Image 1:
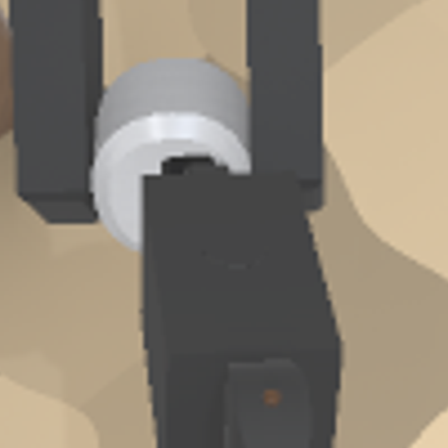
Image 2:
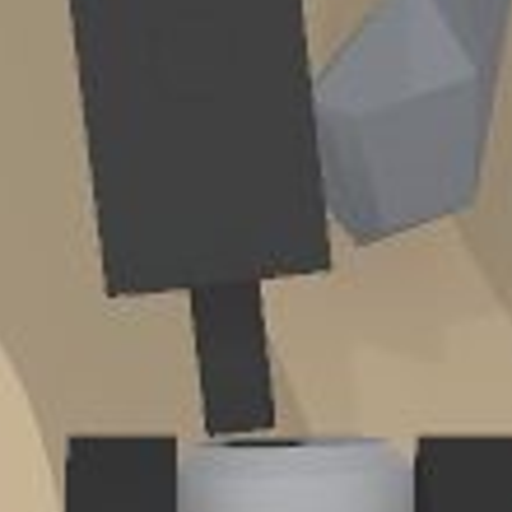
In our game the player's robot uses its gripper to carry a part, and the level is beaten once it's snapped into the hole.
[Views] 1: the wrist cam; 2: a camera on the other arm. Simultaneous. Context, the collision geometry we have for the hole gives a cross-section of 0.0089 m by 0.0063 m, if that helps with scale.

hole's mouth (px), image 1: (190, 190)
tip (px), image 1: (205, 193)
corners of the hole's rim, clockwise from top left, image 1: (158, 158), (214, 152), (221, 221), (167, 227)
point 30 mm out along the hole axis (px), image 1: (189, 336)
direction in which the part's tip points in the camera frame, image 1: [-0.07, -0.68, 0.73]
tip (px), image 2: (242, 429)
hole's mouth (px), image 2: (265, 443)
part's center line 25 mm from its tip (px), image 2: (203, 103)
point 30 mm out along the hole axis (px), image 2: (255, 48)
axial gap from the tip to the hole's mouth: 1 mm
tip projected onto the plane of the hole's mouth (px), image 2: (242, 443)
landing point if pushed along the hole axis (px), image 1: (205, 188)
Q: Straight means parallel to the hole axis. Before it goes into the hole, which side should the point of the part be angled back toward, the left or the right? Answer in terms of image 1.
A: It should be angled back toward the right.
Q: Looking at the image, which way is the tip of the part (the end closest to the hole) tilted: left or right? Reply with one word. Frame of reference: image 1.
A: left
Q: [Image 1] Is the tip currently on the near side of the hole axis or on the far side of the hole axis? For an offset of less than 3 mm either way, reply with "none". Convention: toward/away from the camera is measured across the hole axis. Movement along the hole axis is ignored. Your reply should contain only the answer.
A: none
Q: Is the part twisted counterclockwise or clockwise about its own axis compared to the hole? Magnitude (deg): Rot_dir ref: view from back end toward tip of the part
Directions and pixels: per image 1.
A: clockwise, 8°
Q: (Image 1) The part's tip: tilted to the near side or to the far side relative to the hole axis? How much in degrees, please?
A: far side, 1°
